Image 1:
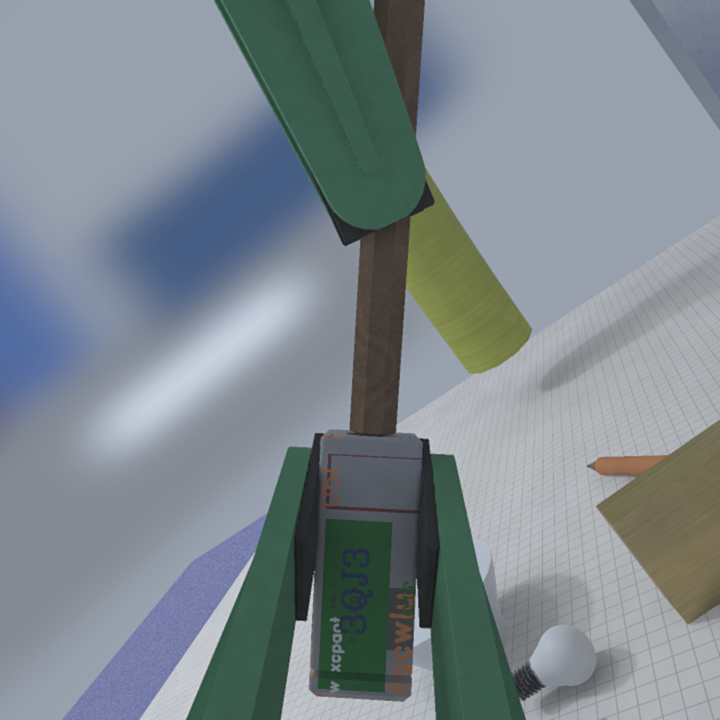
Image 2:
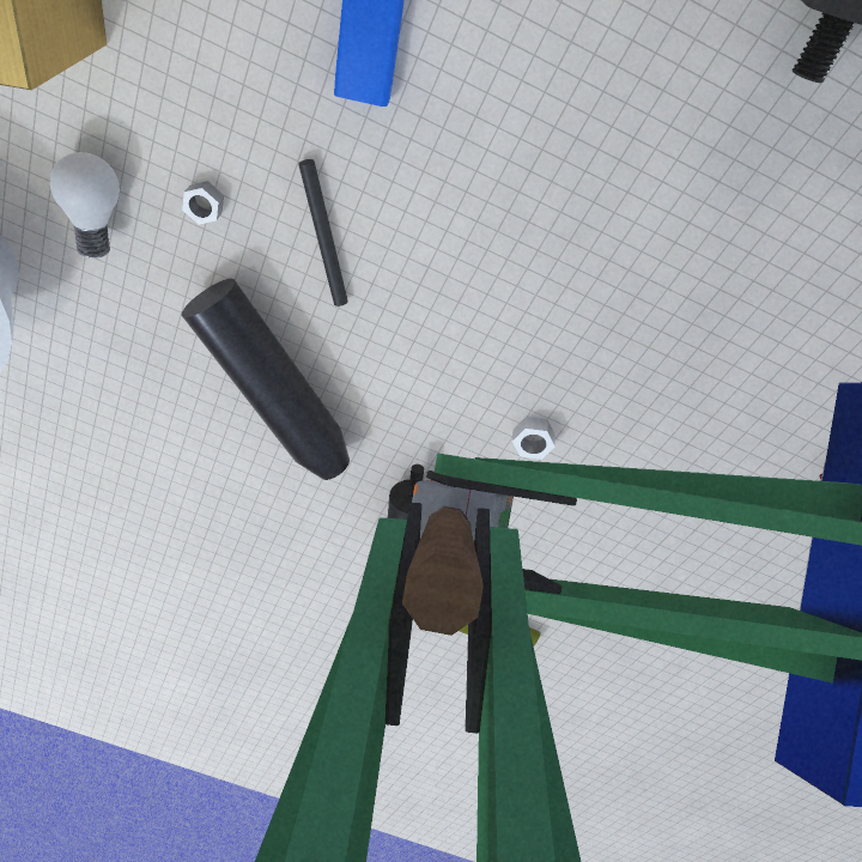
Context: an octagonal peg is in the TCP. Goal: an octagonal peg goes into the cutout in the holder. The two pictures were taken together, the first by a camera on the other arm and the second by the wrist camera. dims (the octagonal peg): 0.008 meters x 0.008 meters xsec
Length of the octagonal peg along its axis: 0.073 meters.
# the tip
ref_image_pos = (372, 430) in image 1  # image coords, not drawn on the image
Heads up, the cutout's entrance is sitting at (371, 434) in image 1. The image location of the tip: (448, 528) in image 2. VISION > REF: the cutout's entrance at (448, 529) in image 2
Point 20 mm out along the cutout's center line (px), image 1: (377, 318)
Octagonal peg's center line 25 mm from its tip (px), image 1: (381, 284)
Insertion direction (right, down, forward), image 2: [0.20, 0.04, 0.98]
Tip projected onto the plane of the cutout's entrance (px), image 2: (448, 528)
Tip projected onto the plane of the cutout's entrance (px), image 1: (372, 434)

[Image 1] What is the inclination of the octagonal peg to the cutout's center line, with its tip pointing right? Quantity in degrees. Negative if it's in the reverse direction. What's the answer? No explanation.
-1

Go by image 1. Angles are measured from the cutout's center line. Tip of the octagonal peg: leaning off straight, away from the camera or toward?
Away

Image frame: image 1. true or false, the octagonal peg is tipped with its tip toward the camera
false
